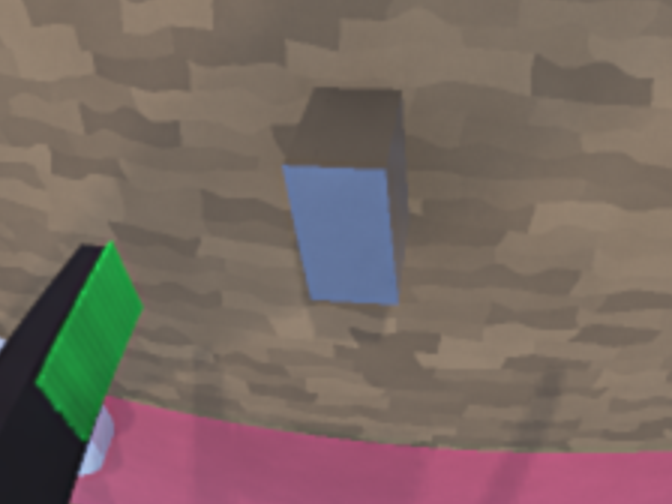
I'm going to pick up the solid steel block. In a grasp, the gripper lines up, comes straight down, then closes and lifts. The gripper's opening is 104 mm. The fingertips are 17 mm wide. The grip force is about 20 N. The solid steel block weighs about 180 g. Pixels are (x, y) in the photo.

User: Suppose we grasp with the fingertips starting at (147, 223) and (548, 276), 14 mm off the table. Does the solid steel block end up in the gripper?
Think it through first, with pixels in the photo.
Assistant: Way in: clear.
The fingers overlap it by 15 mm from their tips.
Width at the pads: 20 mm
Once gripped, the pads press on it head-on.
Weight: about 180 g
Center of mass: (354, 196), 18 mm horizontally from the middle of where it's gripped
The pads can hold that.
Answer: Yes
